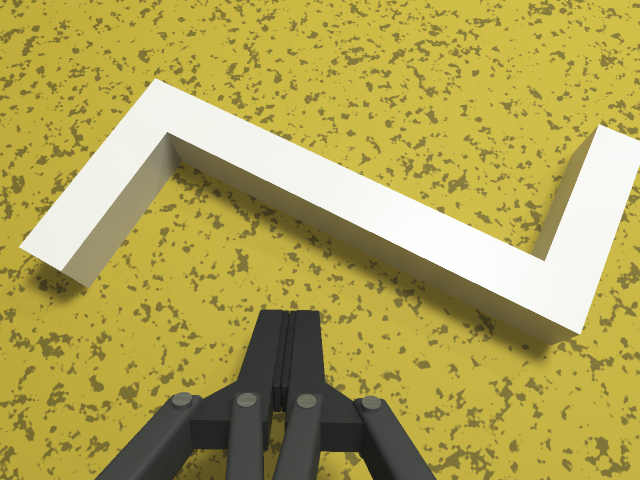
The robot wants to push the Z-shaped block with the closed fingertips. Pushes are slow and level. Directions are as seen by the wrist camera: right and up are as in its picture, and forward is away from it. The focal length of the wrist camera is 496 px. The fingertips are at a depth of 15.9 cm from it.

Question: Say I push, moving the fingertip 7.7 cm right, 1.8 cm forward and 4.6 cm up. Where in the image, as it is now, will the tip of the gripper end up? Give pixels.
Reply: [510, 185]

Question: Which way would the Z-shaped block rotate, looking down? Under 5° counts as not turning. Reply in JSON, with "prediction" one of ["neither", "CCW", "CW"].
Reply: {"prediction": "CCW"}

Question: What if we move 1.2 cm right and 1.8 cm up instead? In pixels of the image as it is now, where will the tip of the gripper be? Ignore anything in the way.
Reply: [327, 265]
